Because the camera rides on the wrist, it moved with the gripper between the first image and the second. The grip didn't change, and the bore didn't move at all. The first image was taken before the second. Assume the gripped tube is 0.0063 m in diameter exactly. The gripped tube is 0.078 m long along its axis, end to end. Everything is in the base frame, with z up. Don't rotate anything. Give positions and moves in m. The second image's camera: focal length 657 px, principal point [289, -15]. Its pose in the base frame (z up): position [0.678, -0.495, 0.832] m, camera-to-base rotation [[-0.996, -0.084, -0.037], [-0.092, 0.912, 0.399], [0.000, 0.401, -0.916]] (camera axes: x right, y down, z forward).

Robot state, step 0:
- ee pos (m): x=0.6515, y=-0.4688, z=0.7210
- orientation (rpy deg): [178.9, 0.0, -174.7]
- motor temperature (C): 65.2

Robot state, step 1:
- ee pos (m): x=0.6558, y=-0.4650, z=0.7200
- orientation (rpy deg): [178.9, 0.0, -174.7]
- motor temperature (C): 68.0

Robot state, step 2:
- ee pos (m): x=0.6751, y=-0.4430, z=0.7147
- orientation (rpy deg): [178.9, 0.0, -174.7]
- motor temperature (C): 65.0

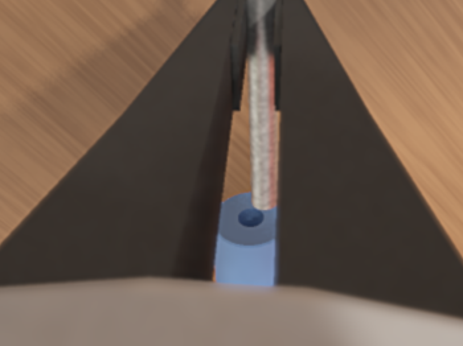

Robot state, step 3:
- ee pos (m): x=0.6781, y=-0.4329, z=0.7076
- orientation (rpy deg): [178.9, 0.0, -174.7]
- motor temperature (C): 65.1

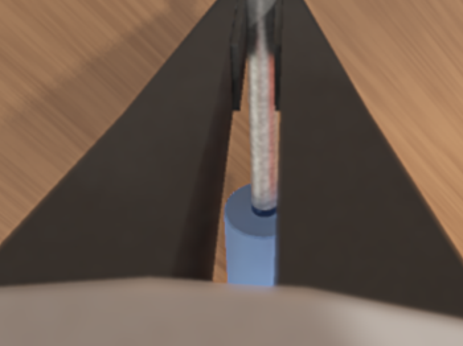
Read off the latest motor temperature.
65.1 C

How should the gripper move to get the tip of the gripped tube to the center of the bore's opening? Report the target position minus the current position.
x=-0.0002, y=0.0020, z=0.0001

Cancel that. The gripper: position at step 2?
x=0.6751, y=-0.4430, z=0.7147
